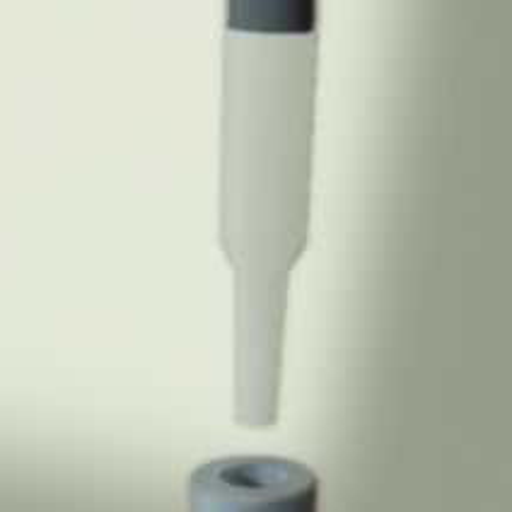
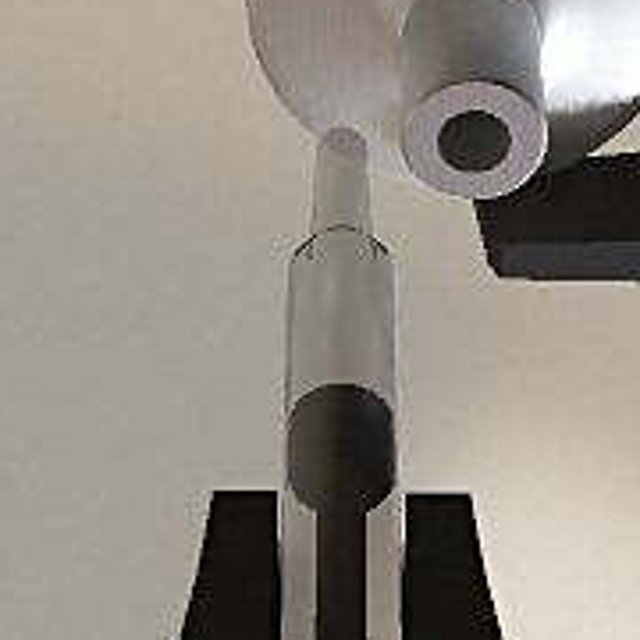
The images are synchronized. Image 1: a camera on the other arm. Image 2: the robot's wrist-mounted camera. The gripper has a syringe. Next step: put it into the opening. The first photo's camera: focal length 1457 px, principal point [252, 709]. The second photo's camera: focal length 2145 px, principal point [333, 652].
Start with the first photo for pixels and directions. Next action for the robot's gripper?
Tilt the syringe's back end 2° left, pivoting on its leading end. Move the syringe 12 mm to the near side. Then guide it straight in.
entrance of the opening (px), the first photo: [252, 475]
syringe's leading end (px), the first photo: [255, 421]
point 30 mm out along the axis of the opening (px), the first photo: [252, 159]
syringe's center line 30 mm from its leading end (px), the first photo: [267, 121]
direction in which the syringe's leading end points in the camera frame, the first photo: [-0.04, 0.86, 0.51]
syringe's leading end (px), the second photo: [341, 148]
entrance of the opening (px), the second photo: [474, 142]
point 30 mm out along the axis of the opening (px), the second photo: [482, 360]
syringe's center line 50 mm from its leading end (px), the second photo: [341, 529]
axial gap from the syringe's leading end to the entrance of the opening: 2 mm
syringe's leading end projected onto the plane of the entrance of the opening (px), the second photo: [342, 137]
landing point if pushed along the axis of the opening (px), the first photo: [255, 436]

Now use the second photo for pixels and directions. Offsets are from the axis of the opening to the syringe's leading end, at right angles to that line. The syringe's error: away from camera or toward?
Toward the camera.

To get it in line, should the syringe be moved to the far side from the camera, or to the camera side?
To the far side from the camera, 1 mm.
